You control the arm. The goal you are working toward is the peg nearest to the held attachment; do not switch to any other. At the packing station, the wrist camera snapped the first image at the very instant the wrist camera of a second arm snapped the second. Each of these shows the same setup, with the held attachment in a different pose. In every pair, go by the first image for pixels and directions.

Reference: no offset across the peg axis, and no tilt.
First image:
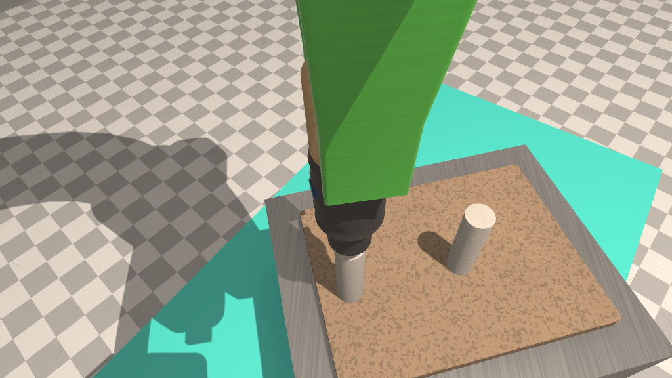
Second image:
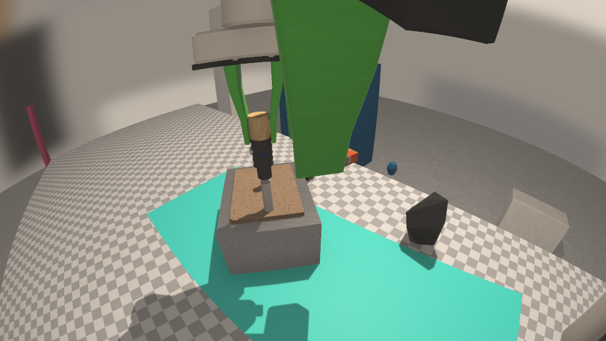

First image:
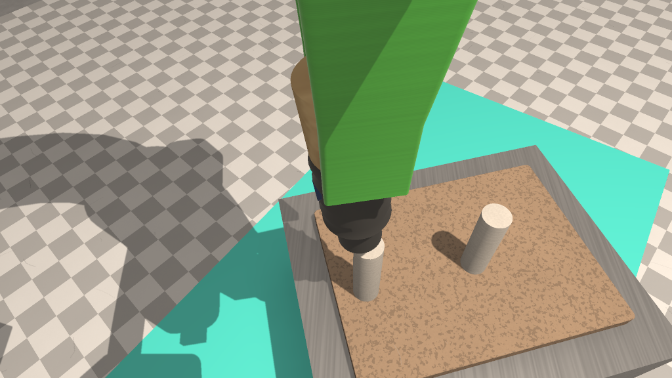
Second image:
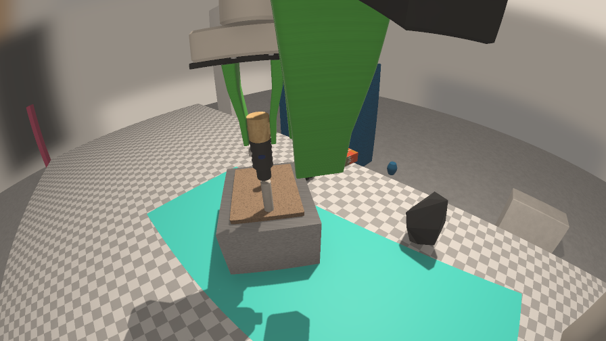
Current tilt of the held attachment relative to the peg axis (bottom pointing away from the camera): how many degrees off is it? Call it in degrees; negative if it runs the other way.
2
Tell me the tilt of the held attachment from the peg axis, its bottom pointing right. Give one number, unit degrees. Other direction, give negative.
5
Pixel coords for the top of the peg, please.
(368, 245)
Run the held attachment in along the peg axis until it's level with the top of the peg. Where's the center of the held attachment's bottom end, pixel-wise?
(359, 246)
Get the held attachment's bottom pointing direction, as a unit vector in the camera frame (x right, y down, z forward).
[0.11, 0.59, 0.80]
